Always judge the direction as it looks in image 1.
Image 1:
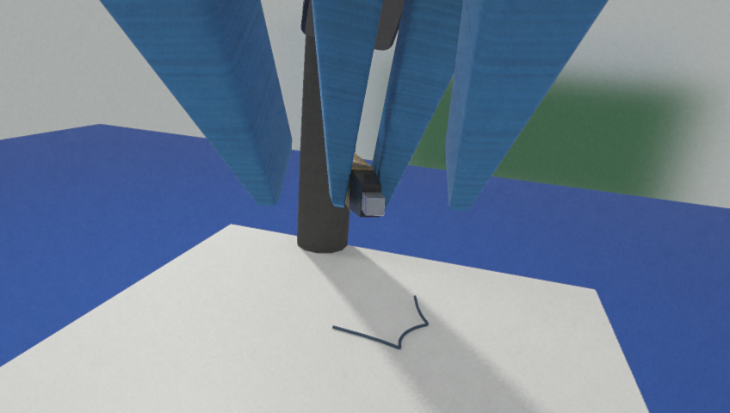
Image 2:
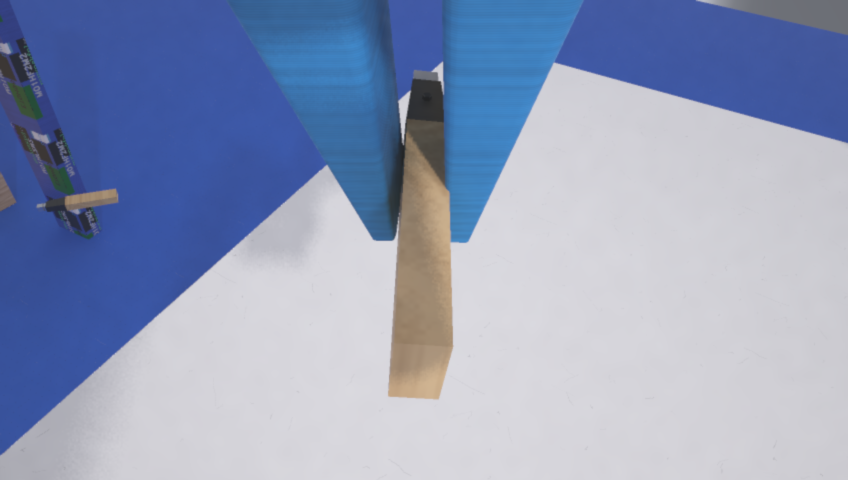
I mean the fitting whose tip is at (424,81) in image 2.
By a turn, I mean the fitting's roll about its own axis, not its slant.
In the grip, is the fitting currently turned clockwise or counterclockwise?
Counterclockwise
